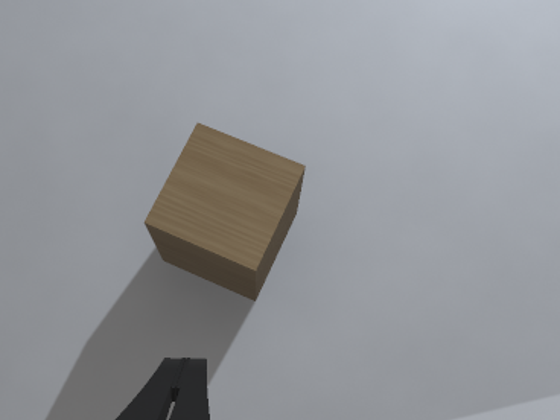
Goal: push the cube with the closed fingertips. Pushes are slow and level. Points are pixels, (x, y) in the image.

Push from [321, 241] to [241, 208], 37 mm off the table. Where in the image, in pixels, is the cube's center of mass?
[228, 217]

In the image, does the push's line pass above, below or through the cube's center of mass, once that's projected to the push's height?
Through it

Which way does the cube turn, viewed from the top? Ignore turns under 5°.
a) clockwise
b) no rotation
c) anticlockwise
b
